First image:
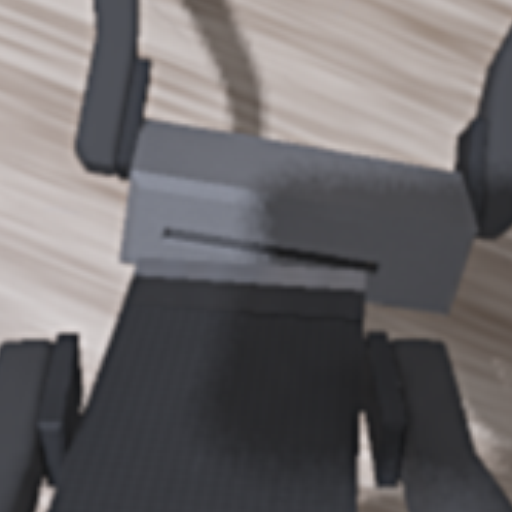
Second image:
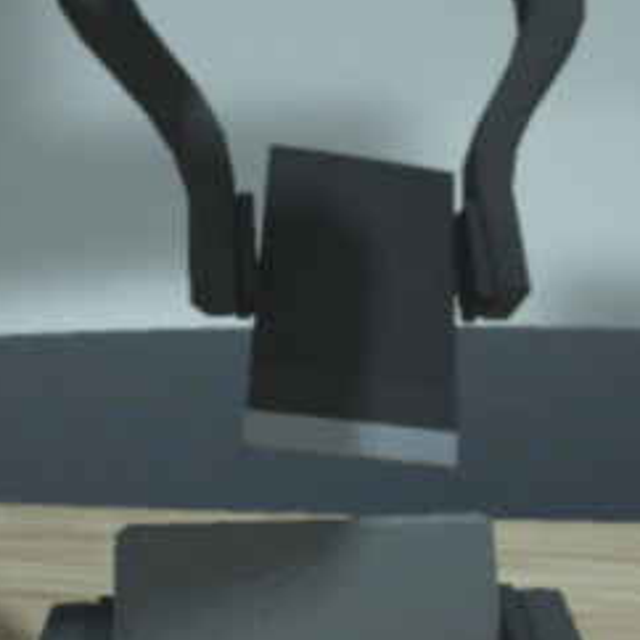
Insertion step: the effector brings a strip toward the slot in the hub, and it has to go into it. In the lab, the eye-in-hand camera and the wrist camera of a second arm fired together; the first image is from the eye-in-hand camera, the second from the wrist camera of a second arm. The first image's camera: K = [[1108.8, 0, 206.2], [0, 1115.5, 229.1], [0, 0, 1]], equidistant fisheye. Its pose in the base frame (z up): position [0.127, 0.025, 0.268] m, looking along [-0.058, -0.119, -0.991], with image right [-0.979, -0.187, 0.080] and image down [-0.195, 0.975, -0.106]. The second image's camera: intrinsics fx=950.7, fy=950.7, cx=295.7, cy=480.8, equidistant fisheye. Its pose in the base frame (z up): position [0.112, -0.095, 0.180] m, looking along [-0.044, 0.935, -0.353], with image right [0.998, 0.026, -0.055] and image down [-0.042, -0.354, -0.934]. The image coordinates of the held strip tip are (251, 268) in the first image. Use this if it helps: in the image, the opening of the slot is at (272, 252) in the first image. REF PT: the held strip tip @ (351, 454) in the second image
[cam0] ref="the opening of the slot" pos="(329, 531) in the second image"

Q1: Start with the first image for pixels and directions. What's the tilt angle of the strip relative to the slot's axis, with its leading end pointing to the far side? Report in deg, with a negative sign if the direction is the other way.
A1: 2

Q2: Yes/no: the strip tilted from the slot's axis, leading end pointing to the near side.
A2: No

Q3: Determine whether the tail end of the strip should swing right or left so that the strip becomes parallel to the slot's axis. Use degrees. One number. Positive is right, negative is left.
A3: 5

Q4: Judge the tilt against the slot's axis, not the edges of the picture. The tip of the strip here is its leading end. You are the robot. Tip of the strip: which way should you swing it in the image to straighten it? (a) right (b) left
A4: b

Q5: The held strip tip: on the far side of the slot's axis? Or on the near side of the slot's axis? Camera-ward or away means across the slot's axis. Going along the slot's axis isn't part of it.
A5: Near side

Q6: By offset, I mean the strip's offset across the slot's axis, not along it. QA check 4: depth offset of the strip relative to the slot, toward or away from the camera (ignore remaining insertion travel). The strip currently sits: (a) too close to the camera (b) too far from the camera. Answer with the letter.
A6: a

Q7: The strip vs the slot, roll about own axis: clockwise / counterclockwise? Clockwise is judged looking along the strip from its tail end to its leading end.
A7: Counterclockwise

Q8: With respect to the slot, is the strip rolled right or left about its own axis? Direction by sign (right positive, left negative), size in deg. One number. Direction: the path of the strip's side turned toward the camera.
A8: -10
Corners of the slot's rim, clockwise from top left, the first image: (165, 229), (378, 264), (375, 274), (164, 239)
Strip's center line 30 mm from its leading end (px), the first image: (218, 434)
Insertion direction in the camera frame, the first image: [0.05, -0.52, 0.85]
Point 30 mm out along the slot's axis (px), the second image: (320, 309)
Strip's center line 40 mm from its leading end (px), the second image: (362, 176)
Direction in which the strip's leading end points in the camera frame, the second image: [-0.06, 0.96, -0.27]
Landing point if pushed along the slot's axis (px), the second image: (354, 524)
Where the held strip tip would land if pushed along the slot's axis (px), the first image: (252, 228)

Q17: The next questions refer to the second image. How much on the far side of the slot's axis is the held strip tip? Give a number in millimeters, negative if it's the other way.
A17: -2.8

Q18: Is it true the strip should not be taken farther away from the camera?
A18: No
